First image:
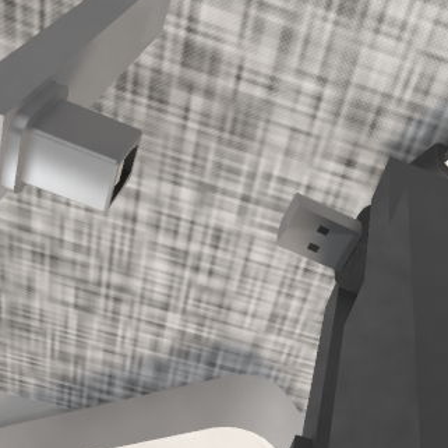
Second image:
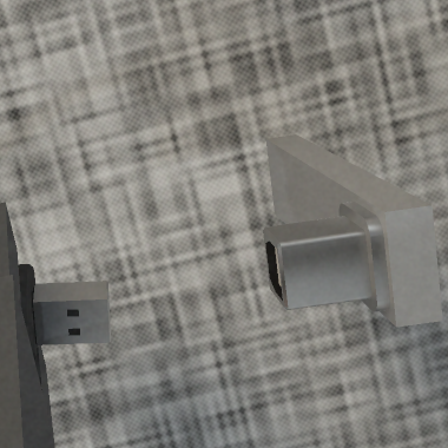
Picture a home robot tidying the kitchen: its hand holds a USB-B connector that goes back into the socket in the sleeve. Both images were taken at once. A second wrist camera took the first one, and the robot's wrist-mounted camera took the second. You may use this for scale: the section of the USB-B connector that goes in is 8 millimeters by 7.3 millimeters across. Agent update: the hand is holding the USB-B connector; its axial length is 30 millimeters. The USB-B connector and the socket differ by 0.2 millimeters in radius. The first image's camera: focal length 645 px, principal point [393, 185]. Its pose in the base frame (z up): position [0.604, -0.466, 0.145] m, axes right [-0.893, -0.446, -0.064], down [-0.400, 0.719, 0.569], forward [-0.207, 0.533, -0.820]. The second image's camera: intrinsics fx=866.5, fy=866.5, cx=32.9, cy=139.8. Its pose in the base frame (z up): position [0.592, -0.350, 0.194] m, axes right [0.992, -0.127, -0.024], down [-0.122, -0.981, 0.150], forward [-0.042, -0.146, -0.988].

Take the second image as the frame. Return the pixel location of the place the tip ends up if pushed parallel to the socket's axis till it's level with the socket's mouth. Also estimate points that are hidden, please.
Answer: [274, 284]

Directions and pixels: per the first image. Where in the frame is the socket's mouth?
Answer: [124, 171]

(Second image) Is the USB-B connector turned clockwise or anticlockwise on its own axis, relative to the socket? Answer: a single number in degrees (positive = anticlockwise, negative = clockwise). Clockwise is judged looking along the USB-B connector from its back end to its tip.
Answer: -14

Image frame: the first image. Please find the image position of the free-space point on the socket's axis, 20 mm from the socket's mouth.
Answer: [244, 218]

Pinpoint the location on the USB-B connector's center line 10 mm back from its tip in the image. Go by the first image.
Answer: [341, 238]

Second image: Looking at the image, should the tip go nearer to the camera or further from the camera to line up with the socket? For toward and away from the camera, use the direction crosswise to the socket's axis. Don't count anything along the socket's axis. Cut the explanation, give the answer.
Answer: Nearer

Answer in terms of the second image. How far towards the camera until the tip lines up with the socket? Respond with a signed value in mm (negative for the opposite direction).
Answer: 2

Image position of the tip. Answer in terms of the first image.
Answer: [287, 214]

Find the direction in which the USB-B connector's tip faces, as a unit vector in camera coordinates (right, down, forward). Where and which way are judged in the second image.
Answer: [1.00, -0.05, -0.08]

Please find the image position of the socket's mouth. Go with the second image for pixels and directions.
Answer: [273, 267]

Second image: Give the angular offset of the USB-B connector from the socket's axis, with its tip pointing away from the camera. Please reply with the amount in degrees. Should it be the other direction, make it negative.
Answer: -1

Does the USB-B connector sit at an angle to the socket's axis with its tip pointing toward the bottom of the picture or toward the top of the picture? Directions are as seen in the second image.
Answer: Down

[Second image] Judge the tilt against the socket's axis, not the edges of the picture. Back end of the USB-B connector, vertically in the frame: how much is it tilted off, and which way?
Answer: 6°, up

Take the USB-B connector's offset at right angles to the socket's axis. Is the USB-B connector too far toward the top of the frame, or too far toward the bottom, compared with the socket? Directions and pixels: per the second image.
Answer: Too far toward the bottom

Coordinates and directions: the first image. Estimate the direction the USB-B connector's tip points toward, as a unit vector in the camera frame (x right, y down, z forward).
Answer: [-0.87, -0.42, -0.27]

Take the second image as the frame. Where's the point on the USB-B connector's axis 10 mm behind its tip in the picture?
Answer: [47, 310]

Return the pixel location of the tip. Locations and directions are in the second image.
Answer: [109, 307]

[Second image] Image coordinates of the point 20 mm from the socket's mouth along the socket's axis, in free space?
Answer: [146, 286]

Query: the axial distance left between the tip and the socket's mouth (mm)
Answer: 26 mm

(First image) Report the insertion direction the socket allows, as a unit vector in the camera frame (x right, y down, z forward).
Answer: [-0.91, -0.38, -0.19]

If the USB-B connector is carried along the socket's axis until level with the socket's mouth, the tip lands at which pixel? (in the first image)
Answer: [131, 153]
